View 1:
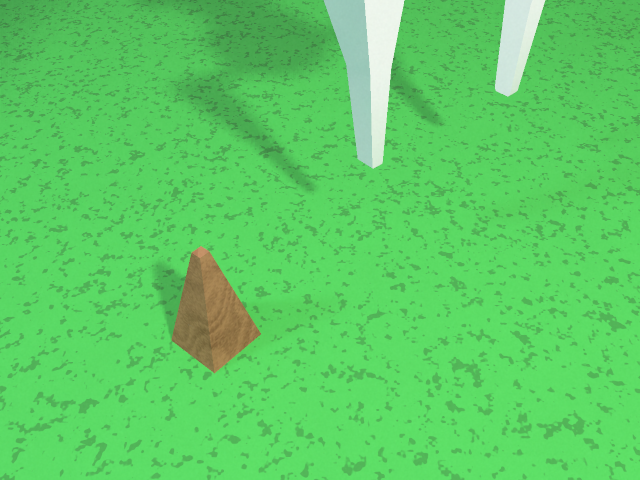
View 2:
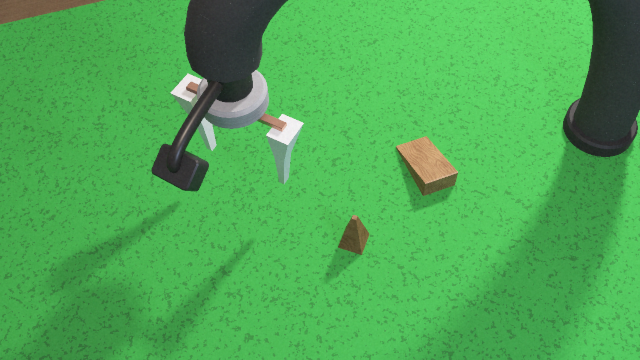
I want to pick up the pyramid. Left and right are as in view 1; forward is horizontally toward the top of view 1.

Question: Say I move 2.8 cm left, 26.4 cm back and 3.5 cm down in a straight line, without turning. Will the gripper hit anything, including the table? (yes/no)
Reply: no
